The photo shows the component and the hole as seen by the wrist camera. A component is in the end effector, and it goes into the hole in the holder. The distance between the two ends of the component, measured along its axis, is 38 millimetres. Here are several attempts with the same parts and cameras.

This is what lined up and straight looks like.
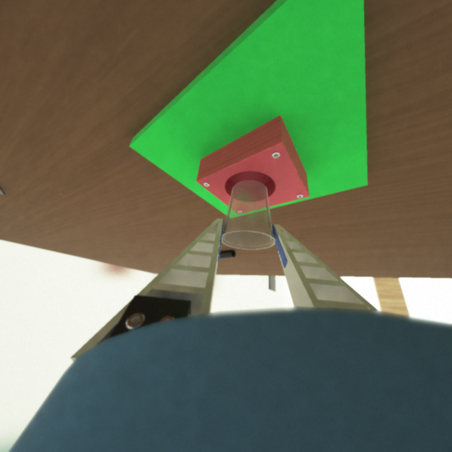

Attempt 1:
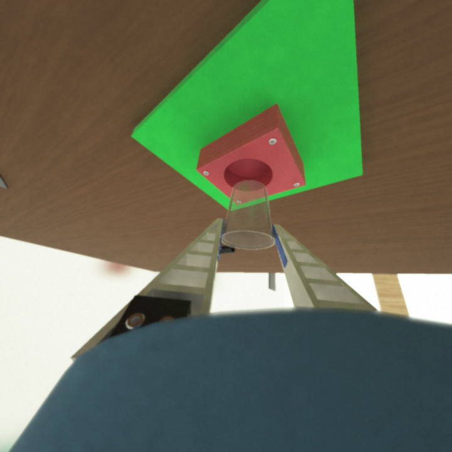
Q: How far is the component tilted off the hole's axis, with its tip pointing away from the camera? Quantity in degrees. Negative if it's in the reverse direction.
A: 0.0
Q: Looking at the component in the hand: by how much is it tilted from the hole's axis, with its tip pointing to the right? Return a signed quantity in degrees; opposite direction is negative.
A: 0.0
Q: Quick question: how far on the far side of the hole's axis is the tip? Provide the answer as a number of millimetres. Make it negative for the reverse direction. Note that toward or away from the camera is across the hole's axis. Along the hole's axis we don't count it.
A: 0.3
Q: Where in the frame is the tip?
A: [249, 191]

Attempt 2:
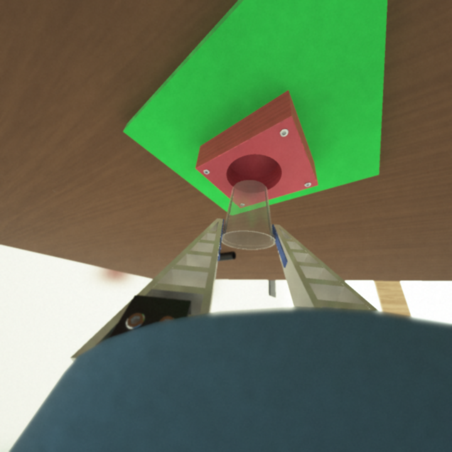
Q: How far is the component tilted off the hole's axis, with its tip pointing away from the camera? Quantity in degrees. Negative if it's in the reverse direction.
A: -1.8
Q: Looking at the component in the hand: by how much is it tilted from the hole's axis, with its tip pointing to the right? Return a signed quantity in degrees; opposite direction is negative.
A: 0.4
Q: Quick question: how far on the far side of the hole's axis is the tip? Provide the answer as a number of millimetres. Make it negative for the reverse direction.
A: 11.7
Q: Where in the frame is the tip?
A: [249, 191]

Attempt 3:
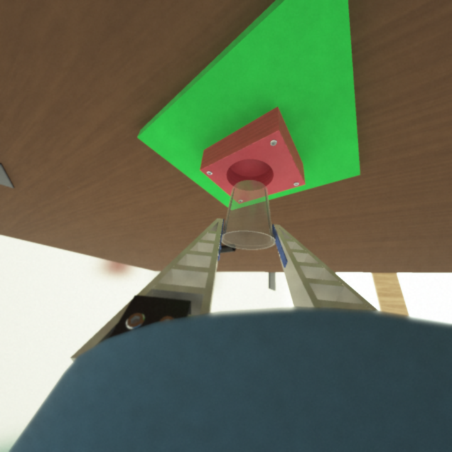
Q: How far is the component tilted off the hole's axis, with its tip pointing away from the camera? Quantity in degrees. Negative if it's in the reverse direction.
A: 0.0
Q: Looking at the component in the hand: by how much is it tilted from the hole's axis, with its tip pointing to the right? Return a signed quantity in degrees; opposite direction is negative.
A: 0.0
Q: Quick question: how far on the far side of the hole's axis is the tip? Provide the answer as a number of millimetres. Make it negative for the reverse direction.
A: -4.0
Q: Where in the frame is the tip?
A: [249, 191]

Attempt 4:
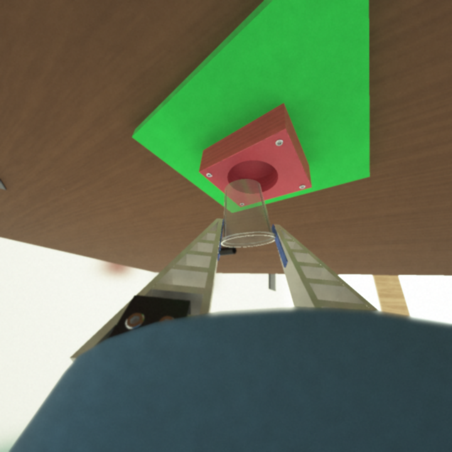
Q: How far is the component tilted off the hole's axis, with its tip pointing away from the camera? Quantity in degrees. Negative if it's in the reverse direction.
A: -7.3
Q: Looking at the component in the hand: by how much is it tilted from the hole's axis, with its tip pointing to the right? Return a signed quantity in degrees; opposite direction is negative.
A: -8.6
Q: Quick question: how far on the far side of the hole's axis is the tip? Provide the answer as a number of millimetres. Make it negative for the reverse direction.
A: -0.9
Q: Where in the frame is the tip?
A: [242, 188]

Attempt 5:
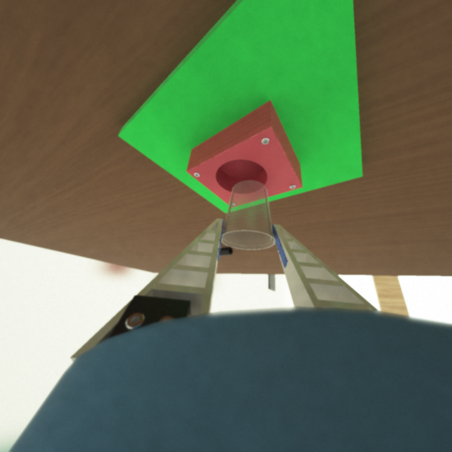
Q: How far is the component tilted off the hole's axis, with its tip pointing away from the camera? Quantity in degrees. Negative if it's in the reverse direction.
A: 0.7
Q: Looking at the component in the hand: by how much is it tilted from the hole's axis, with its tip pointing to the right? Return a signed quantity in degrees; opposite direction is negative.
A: -0.1
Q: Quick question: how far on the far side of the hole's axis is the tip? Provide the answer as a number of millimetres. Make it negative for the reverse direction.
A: 6.0
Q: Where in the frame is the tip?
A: [249, 191]

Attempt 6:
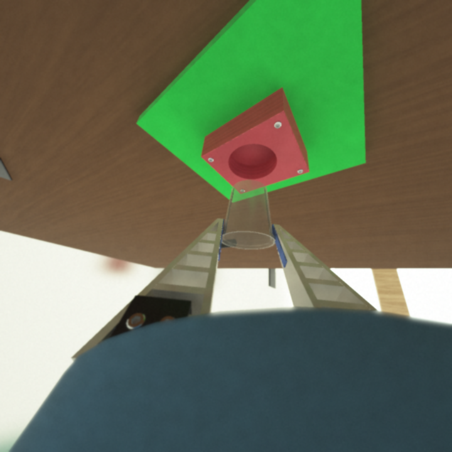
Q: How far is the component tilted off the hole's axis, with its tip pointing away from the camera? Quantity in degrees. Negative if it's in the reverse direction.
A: -0.2
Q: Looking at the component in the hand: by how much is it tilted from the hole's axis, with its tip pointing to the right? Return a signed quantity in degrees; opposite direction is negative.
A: -0.4
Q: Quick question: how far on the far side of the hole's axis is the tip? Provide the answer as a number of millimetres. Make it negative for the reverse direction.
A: 2.4
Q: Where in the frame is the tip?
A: [249, 191]

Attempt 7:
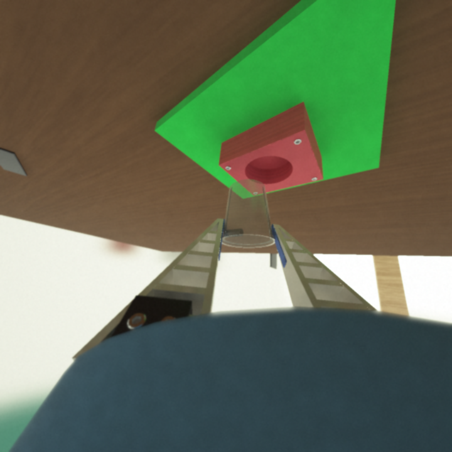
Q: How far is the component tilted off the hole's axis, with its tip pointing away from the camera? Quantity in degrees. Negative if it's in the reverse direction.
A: 1.2
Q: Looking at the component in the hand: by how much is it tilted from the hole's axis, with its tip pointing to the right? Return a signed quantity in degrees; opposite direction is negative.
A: -3.7
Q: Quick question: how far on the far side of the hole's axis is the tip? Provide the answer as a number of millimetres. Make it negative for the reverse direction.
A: -9.8
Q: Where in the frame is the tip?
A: [247, 189]
